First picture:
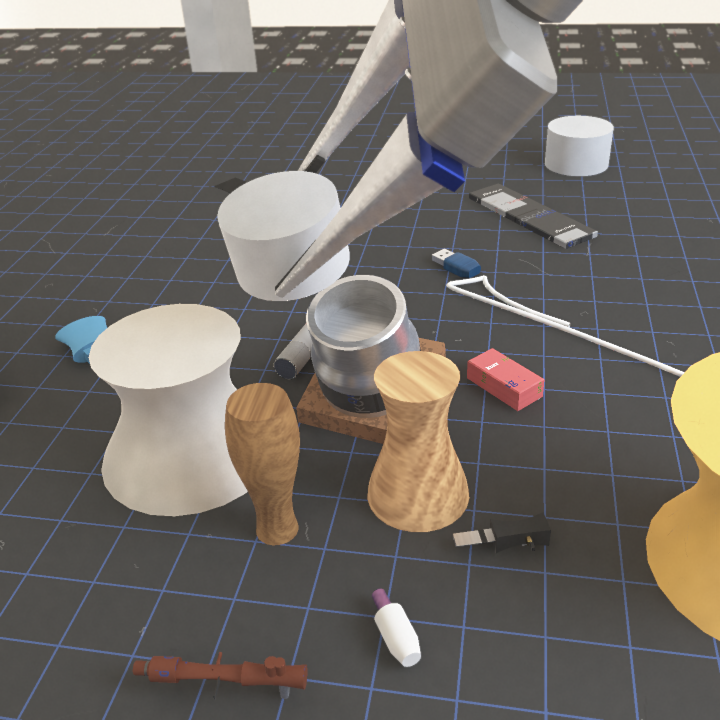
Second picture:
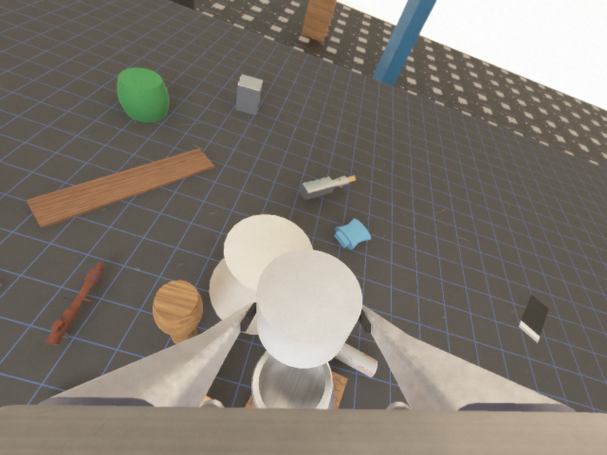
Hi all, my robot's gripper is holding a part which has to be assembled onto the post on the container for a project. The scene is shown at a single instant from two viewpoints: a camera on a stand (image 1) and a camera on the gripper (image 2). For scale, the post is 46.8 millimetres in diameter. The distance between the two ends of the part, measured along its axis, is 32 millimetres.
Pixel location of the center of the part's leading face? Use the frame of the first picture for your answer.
(293,264)
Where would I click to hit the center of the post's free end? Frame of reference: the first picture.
(355,309)
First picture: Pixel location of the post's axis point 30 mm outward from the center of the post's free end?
(343,263)
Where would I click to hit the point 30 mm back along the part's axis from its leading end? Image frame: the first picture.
(277,207)
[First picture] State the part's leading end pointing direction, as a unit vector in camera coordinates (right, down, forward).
[0.16, 0.71, 0.68]
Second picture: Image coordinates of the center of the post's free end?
(292,379)
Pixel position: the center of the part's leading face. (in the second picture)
(302,320)
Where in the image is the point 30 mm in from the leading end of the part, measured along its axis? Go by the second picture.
(309,292)
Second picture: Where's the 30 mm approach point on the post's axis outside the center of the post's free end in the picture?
(290,361)
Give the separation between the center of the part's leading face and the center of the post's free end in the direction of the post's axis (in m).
0.0280 m
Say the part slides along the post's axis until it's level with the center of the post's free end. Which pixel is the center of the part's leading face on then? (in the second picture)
(302,340)
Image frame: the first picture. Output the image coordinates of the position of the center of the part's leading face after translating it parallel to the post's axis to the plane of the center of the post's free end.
(306,307)
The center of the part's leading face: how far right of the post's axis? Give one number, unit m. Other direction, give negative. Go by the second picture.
0.0075
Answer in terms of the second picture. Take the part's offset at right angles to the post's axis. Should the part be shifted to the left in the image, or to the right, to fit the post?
It should be shifted to the left.
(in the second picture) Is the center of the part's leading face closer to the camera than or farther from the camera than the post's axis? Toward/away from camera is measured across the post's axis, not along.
Farther
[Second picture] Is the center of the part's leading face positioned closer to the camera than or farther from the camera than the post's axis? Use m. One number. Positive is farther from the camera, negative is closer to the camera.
0.0224
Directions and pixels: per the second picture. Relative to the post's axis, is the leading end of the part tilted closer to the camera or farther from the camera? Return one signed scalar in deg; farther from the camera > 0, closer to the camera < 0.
1
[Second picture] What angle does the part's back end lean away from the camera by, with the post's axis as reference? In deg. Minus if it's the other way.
-1
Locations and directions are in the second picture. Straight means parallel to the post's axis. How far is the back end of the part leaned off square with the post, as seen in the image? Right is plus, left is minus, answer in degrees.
7°
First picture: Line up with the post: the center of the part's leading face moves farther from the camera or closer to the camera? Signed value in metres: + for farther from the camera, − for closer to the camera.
-0.0102
